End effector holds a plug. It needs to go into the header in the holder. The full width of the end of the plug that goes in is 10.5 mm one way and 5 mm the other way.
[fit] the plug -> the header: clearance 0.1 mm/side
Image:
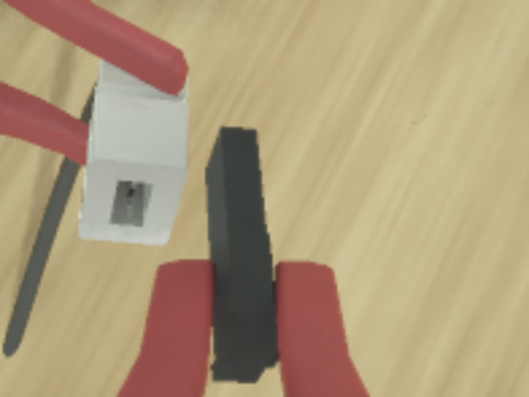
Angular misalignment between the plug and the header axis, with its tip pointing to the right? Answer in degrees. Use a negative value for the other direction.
-1
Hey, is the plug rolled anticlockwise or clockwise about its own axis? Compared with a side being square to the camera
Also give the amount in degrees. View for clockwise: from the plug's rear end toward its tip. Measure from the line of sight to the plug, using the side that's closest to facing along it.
clockwise, 15 deg
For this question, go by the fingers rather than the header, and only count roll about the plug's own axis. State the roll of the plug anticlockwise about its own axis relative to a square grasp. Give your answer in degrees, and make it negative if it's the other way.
-13
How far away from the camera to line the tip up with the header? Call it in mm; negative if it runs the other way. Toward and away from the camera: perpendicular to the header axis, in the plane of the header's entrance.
13.5
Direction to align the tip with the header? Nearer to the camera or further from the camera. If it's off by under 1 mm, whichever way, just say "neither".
further
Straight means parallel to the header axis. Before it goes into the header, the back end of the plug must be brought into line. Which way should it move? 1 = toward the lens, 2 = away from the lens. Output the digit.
1
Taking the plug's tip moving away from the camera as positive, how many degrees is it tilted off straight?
-6°
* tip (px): (230, 148)
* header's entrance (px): (130, 204)
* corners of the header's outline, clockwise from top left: (117, 180), (153, 183), (142, 227), (108, 223)
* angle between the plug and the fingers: 33 deg
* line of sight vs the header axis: 53 deg
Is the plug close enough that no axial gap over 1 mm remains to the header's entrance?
yes
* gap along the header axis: 0.7 mm
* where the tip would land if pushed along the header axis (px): (229, 144)
